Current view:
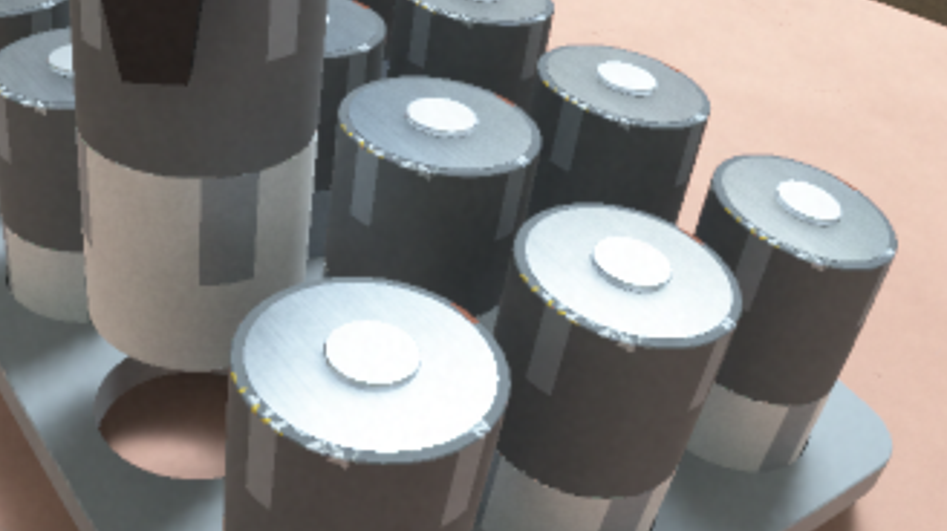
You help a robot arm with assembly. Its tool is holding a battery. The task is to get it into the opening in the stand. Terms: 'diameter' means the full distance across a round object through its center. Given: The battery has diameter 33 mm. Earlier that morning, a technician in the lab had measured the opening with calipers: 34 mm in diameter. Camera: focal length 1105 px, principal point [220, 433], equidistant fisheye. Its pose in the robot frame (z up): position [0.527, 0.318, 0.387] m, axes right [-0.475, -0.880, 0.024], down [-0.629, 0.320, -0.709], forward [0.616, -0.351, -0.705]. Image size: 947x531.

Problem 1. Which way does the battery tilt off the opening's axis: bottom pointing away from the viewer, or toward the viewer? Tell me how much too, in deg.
0°
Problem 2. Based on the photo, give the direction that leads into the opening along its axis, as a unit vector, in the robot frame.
[0.00, 0.00, -1.00]
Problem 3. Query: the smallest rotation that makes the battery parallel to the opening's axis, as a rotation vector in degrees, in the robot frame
[0, 0, 0]
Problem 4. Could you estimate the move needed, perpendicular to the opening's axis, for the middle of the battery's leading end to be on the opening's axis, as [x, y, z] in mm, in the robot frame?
[0.0, -0.2, 0.0]
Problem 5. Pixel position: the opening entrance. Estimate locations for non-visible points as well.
[195, 404]
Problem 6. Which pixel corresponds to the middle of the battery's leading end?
[195, 301]
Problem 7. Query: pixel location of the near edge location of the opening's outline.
[194, 479]
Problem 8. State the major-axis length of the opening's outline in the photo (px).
203 px
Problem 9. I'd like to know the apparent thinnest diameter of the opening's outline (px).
139 px
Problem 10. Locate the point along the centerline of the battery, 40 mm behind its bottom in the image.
[198, 66]
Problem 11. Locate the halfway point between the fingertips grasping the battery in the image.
[178, 14]
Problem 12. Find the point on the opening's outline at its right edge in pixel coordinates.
[296, 405]
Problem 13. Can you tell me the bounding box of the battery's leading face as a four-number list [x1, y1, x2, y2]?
[88, 239, 301, 372]
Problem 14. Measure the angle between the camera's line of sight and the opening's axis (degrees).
47°
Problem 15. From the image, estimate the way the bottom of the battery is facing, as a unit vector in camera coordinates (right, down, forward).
[-0.02, 0.70, 0.71]
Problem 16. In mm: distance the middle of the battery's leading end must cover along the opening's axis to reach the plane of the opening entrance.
22.0 mm
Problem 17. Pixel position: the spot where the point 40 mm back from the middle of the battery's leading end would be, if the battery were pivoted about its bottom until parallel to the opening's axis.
[198, 65]
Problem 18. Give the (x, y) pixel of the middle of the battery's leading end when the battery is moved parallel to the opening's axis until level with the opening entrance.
[194, 404]
